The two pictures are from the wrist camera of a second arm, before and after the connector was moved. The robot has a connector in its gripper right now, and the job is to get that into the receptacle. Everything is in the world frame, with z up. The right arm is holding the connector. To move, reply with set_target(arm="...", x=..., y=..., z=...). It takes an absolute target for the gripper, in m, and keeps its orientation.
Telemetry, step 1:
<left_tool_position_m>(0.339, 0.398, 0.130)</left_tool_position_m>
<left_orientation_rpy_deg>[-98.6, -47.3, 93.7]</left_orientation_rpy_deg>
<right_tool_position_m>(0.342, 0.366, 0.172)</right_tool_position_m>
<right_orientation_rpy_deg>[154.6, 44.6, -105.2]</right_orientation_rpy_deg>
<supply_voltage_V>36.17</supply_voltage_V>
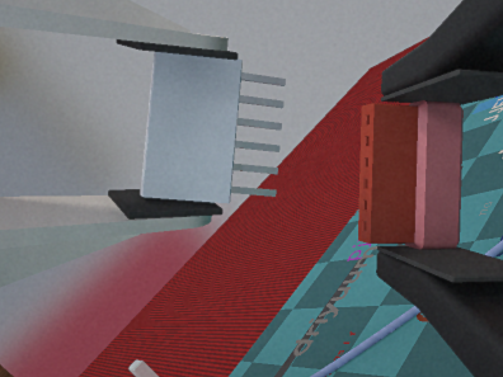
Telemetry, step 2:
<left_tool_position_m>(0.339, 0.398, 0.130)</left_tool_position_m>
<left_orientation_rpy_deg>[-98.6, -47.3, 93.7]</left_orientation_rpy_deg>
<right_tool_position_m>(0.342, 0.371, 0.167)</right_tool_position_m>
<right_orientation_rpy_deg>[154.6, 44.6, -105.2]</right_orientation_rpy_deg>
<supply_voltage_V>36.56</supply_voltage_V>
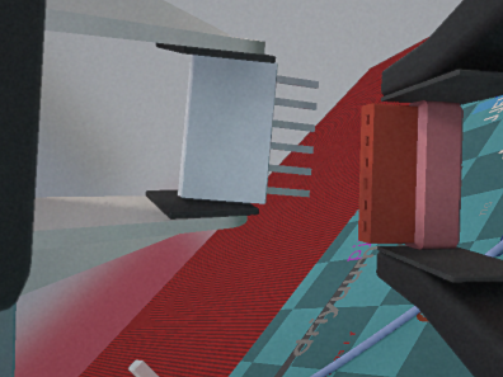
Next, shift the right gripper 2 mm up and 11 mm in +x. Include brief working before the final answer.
Now at (0.342, 0.371, 0.167)
Move by (0.011, 0.000, 0.002)
x: 0.342 + 0.011 = 0.353
y: 0.371 + 0.000 = 0.371
z: 0.167 + 0.002 = 0.169
Answer: set_target(arm="right", x=0.353, y=0.371, z=0.169)
